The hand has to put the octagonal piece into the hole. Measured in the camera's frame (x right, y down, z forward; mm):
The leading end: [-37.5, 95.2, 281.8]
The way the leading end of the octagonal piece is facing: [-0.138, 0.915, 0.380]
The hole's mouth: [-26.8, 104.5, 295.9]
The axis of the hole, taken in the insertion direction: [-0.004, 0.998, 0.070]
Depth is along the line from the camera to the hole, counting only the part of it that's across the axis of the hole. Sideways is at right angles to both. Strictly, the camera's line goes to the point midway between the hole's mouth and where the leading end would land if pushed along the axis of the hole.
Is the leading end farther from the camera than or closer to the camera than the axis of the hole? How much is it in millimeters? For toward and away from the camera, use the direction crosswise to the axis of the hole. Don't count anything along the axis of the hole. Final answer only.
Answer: 12.2 mm closer
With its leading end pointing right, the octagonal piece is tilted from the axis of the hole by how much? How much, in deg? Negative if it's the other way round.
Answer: -6
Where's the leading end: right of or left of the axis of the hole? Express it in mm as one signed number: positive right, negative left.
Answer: -12.2
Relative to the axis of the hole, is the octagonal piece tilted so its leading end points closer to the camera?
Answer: No
